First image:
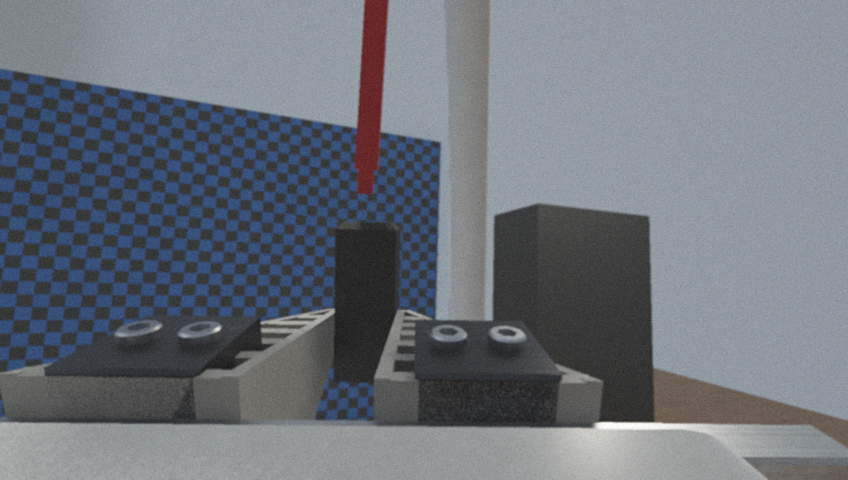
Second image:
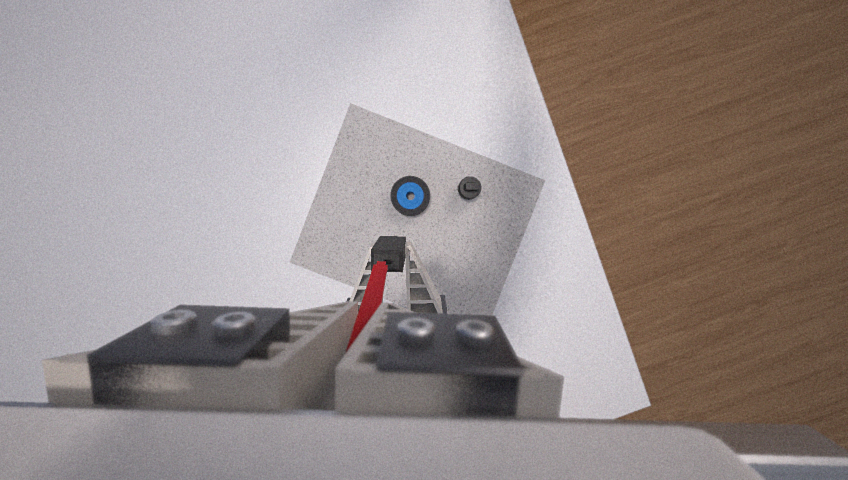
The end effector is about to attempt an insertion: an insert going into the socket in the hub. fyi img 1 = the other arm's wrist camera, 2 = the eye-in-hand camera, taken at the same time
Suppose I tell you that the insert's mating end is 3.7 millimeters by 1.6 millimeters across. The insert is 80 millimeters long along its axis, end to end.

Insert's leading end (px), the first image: (365, 194)
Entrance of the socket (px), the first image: (371, 222)
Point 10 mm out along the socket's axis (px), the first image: (372, 182)
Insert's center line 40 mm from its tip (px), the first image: (374, 31)
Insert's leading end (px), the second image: (381, 263)
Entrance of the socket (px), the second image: (387, 261)
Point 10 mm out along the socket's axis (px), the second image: (385, 267)
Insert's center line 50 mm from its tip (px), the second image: (371, 304)
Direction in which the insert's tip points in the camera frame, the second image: [-0.06, -0.19, 0.98]
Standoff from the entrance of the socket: 7 mm
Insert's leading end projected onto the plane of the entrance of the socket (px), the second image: (383, 259)
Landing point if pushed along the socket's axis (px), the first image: (364, 222)
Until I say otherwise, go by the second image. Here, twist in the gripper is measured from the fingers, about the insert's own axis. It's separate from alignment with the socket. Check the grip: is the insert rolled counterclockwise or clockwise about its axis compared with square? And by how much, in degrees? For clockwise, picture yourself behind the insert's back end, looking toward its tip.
Hard to tell from this view: probably between 18.0° clockwise and 12.0° counterclockwise. A closer look or another angle would help.
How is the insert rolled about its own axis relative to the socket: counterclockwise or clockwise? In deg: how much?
Unclear from this view: somewhere between 22.0° clockwise and 8.0° counterclockwise. A closer look or another angle would help.
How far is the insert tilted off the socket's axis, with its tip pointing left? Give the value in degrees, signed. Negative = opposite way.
2.5
